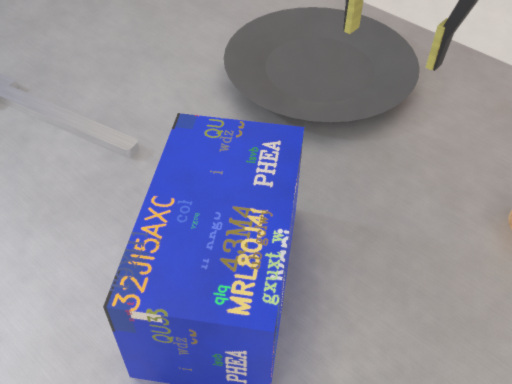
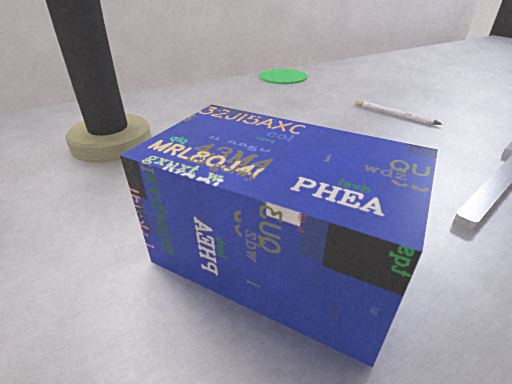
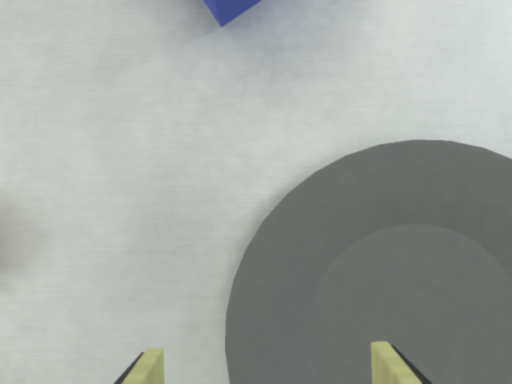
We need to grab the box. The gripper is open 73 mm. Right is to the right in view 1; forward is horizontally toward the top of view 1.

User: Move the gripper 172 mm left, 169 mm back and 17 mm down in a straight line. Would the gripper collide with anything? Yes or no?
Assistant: Yes
